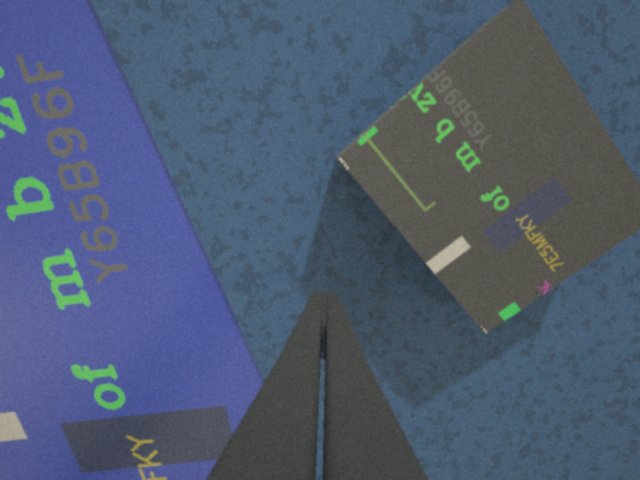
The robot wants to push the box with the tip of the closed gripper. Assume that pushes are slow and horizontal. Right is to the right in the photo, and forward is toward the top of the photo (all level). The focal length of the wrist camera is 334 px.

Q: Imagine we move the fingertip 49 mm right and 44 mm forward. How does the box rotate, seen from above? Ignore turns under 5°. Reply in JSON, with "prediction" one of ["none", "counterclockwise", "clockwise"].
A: {"prediction": "none"}

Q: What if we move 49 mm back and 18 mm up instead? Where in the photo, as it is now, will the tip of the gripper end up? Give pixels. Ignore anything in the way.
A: [323, 431]
